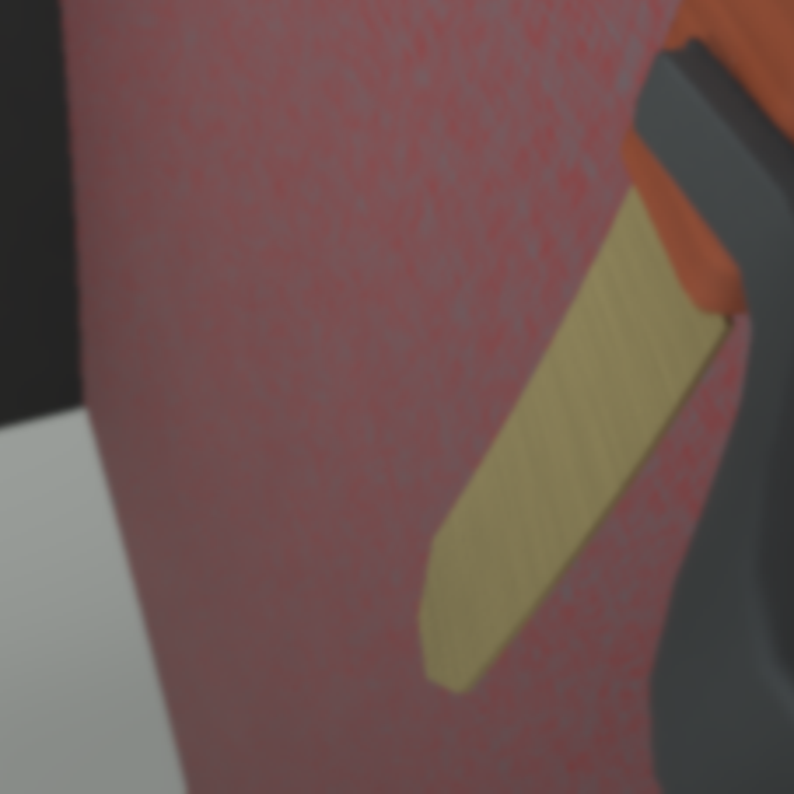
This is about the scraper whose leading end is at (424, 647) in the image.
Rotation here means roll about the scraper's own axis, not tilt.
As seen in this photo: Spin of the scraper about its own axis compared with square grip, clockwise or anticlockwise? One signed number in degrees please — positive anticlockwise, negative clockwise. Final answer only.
-12
